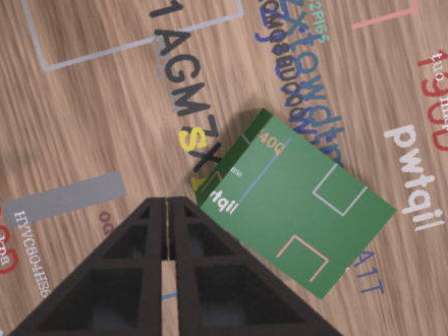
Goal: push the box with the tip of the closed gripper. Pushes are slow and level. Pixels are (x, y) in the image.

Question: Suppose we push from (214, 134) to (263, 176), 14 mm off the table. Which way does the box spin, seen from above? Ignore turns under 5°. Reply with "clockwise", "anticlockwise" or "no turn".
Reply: no turn
